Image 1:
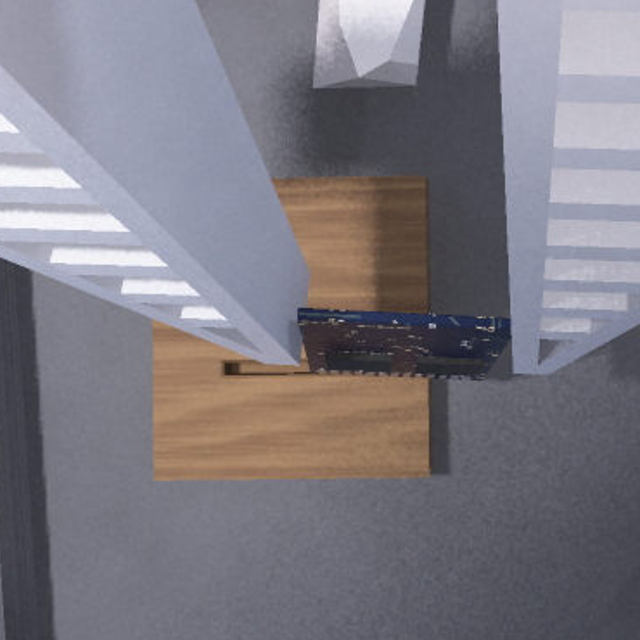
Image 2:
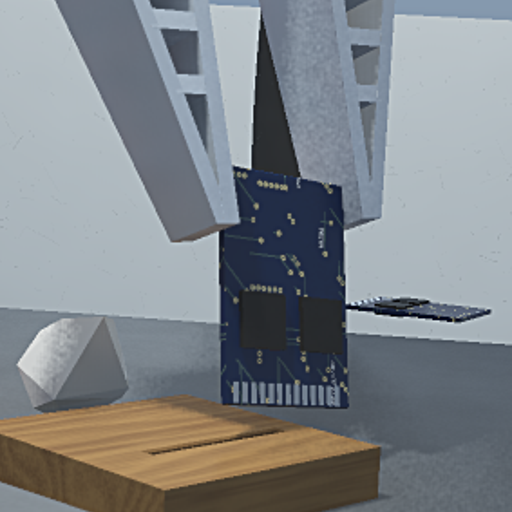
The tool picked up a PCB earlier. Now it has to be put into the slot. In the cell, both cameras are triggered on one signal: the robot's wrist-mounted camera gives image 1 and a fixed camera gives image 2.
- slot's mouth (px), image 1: [307, 368]
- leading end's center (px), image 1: [397, 372]
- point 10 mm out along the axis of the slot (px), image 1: [296, 373]
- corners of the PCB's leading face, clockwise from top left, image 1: [311, 363], [482, 371], [482, 380], [310, 373]
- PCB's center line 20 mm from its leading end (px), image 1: [401, 350]
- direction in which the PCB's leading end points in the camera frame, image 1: [-0.11, 0.27, 0.96]
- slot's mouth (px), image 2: [217, 440]
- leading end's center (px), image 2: [287, 406]
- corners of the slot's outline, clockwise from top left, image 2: [144, 451], [275, 428], [283, 431], [153, 454]
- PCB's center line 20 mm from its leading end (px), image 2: [285, 296]
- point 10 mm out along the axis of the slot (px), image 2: [219, 383]
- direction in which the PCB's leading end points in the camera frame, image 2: [0.03, 0.99, -0.13]
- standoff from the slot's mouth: 4.2 mm
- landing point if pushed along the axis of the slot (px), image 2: [286, 429]
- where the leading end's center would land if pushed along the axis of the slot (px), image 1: [399, 370]
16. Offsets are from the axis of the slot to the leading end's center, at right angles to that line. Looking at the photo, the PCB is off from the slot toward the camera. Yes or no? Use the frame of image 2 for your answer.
No
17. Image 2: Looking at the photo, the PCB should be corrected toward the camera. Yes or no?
Yes
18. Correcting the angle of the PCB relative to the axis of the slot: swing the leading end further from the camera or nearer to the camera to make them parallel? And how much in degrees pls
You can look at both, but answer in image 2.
16° further
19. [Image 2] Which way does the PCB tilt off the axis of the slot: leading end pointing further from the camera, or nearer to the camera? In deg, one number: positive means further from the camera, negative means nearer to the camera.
-16
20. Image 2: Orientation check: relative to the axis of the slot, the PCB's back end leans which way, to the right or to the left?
left
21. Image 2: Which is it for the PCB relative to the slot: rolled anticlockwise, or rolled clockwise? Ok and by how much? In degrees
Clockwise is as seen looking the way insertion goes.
3° clockwise
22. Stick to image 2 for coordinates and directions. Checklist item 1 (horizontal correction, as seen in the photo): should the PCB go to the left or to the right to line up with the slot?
Left
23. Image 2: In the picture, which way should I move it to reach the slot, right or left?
left
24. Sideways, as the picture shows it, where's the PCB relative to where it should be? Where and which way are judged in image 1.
Too far right
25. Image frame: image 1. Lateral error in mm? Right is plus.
16.0 mm
